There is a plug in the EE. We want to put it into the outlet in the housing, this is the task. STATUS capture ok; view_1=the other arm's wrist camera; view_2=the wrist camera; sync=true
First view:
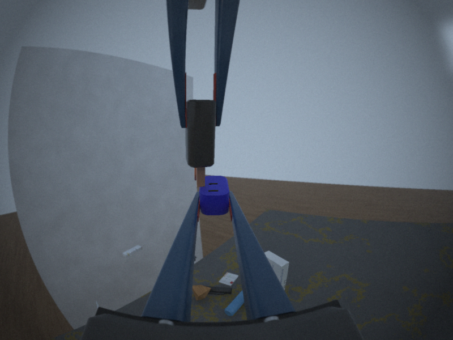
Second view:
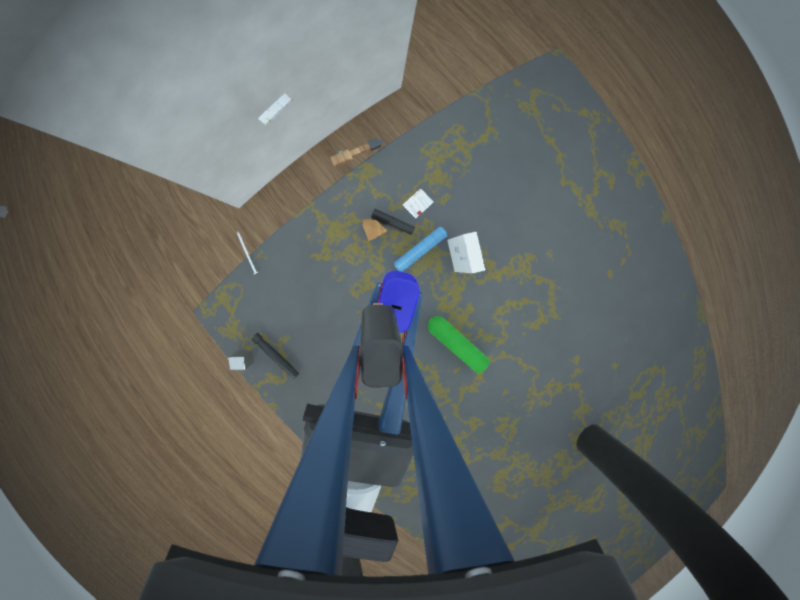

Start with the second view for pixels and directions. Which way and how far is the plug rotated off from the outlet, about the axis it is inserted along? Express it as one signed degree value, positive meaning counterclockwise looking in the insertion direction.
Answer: +13.2°

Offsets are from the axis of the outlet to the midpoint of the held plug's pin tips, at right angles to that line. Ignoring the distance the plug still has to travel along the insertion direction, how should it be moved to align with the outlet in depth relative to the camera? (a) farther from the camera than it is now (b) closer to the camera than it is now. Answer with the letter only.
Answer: a

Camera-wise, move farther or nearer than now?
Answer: Farther

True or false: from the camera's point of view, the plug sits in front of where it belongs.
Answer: True

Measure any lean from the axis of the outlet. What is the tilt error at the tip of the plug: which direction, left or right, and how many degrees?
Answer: Left, 2.0°

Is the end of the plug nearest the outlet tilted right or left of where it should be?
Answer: left

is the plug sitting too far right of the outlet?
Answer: no

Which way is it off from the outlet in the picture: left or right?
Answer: Left
